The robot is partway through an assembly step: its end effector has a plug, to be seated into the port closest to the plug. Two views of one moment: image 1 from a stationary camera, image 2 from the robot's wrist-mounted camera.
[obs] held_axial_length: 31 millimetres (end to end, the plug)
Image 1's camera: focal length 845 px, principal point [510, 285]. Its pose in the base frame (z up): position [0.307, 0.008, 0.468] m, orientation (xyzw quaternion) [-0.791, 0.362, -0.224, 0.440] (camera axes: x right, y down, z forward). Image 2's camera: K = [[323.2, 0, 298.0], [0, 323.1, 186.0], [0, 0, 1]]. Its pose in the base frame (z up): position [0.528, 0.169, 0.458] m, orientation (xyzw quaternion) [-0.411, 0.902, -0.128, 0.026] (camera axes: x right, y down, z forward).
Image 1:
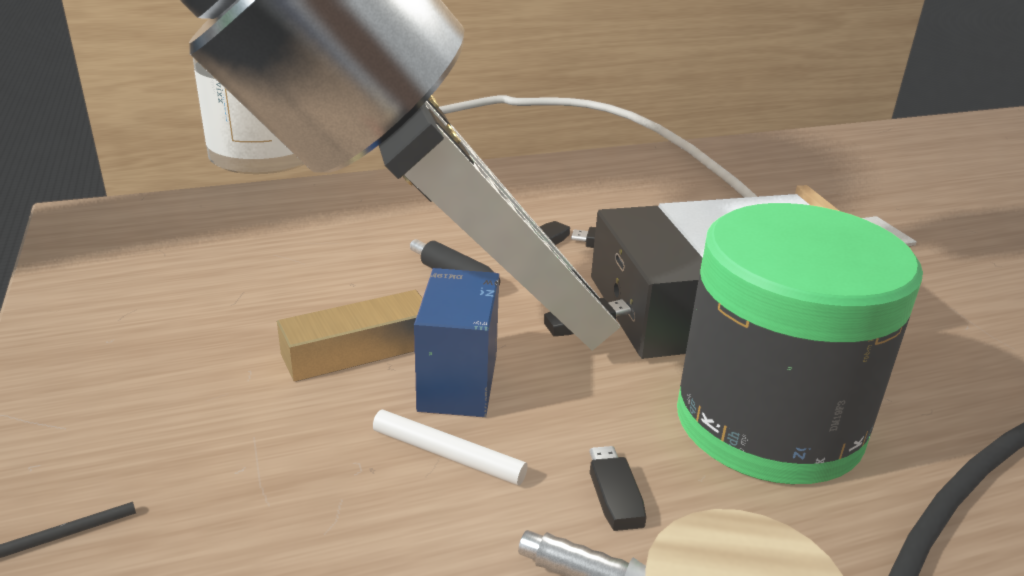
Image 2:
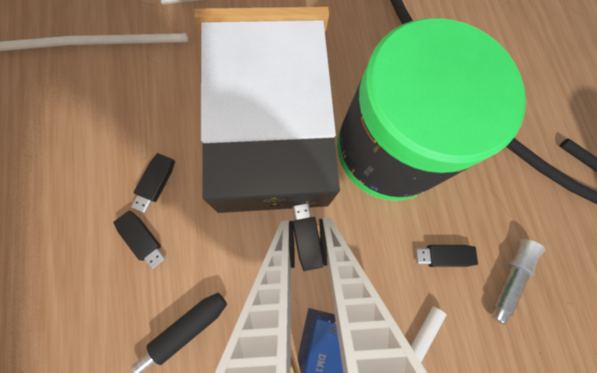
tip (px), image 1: [626, 306]
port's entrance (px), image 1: [630, 311]
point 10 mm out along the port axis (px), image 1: [604, 314]
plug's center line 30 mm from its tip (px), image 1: [552, 324]
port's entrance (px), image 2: [306, 203]
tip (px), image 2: [300, 204]
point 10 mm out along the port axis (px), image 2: [307, 223]
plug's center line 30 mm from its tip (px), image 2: [312, 266]
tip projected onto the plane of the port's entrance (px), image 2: [300, 203]
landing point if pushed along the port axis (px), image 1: [628, 306]
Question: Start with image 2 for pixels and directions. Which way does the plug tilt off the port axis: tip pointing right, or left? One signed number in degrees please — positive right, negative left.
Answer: -7
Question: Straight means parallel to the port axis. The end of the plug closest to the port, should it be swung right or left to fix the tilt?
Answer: It should be swung right.
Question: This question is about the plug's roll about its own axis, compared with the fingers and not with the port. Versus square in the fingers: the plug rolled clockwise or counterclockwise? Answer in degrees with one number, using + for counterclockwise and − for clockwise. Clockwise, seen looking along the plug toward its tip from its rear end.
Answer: -4
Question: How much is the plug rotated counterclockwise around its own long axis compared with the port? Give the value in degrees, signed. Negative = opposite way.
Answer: 1
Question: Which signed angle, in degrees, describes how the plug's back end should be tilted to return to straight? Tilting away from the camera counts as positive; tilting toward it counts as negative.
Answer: -5°
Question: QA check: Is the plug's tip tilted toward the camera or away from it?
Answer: The tip is tilted 5° toward the camera.
